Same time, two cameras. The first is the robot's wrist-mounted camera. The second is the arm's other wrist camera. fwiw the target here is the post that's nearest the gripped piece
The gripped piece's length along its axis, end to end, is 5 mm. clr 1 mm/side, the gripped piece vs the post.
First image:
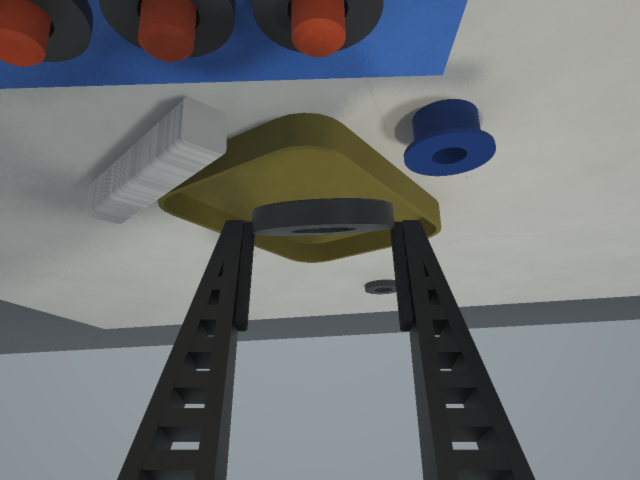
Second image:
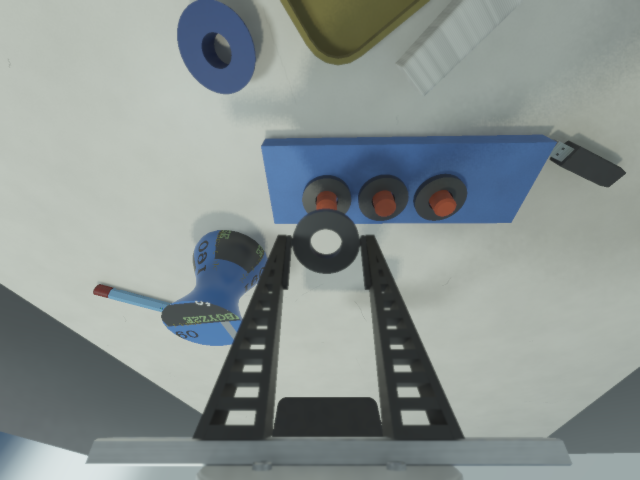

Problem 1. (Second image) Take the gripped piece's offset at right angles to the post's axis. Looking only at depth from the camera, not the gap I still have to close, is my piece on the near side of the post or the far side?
It's on the near side.
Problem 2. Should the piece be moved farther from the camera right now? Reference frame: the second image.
Yes
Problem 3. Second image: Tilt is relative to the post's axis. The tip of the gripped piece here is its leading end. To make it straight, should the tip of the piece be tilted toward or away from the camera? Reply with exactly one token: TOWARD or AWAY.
TOWARD
